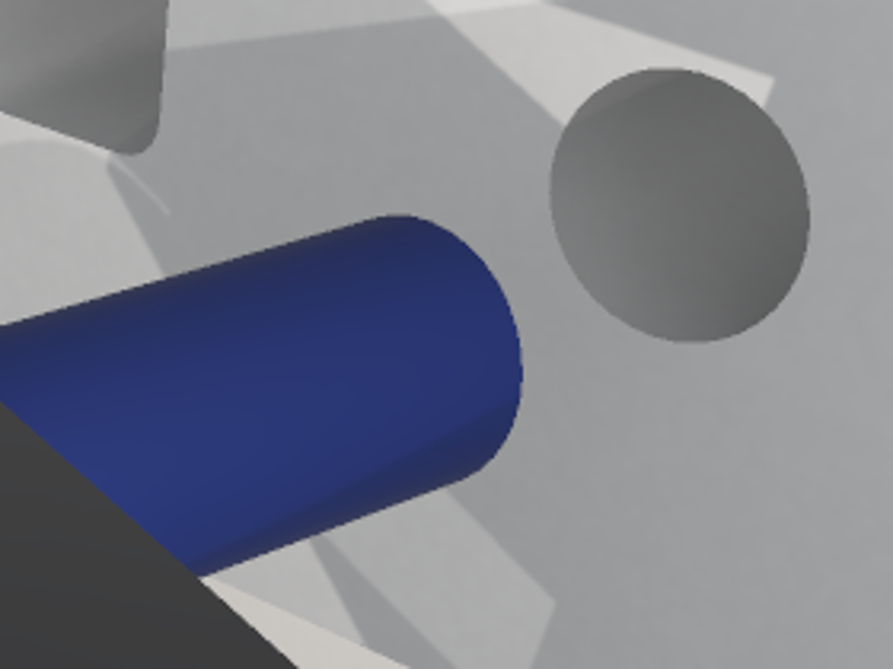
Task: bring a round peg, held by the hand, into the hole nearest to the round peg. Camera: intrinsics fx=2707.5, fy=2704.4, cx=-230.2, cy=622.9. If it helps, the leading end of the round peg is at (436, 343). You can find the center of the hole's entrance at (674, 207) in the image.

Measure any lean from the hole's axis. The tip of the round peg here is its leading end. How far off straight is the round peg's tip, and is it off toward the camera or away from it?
3°, toward the camera
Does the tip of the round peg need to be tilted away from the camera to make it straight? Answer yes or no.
yes
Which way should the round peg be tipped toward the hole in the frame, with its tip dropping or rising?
rising
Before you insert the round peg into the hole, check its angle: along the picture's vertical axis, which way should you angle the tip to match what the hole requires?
Up
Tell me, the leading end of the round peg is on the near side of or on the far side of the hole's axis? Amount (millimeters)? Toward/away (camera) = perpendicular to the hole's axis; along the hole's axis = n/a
6 mm to the far side
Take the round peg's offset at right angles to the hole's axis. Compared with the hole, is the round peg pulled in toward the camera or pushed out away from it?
Pushed out
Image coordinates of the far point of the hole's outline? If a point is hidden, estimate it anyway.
(569, 265)
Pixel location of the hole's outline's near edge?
(790, 145)
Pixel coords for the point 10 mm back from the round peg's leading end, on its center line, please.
(245, 406)
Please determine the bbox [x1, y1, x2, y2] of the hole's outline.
[549, 69, 809, 342]
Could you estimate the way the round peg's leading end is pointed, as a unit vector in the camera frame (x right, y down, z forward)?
[0.80, -0.28, 0.54]
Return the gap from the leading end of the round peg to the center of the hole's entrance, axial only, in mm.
8
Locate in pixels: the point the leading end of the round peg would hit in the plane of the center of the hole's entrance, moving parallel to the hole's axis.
(555, 278)
